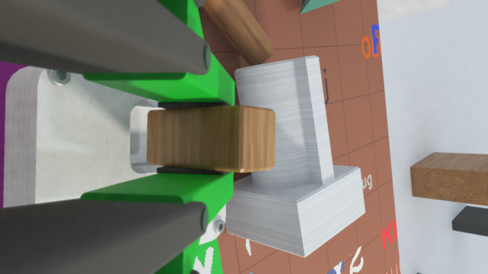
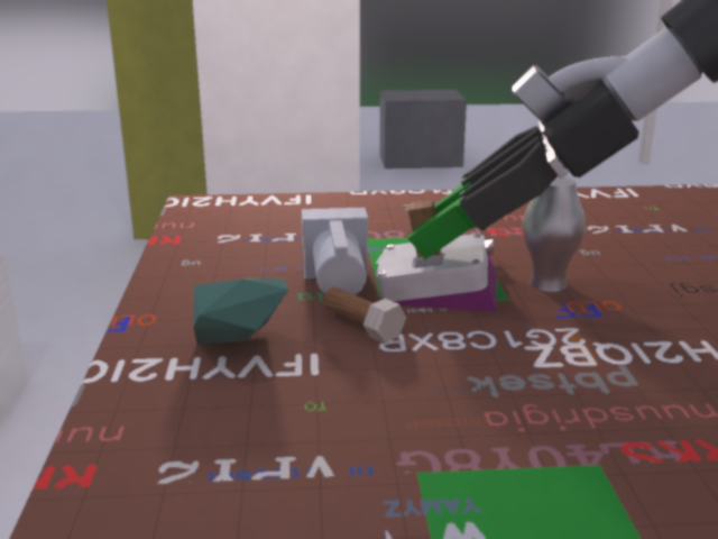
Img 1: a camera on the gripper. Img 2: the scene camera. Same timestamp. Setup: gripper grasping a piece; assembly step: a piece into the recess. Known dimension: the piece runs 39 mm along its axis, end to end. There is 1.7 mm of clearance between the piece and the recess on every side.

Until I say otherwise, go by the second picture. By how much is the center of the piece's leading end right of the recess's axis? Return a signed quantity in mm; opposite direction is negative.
+1.7

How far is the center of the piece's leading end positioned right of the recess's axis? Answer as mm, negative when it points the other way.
+1.7

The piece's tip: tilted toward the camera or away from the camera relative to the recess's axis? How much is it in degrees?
0°

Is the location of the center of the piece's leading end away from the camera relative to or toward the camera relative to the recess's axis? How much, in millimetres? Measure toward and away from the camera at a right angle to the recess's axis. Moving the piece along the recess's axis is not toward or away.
0.0 mm

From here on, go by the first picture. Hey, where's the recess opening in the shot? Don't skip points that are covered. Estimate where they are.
(158, 137)

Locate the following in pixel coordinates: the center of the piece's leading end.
(166, 137)

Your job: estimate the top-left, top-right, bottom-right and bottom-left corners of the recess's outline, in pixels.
(134, 104), (181, 109), (180, 165), (133, 168)

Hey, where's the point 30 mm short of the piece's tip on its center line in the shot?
(234, 138)

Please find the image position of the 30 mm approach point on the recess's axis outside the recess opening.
(222, 138)

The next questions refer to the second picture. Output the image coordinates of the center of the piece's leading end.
(429, 252)

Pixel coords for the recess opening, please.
(428, 260)

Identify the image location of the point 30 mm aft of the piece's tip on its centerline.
(422, 216)

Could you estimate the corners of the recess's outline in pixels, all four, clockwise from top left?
(416, 256), (443, 253), (442, 263), (413, 267)

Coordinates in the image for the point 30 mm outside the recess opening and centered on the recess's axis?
(422, 224)

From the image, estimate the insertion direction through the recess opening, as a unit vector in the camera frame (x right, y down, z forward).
[0.20, 0.91, 0.36]

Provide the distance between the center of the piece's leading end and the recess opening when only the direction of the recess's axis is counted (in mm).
6.1 mm

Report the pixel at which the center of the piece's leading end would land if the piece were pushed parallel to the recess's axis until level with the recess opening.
(431, 259)

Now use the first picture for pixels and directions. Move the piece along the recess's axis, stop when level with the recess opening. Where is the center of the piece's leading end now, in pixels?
(155, 137)

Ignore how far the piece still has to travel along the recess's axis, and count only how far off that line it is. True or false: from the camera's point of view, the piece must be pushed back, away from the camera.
True
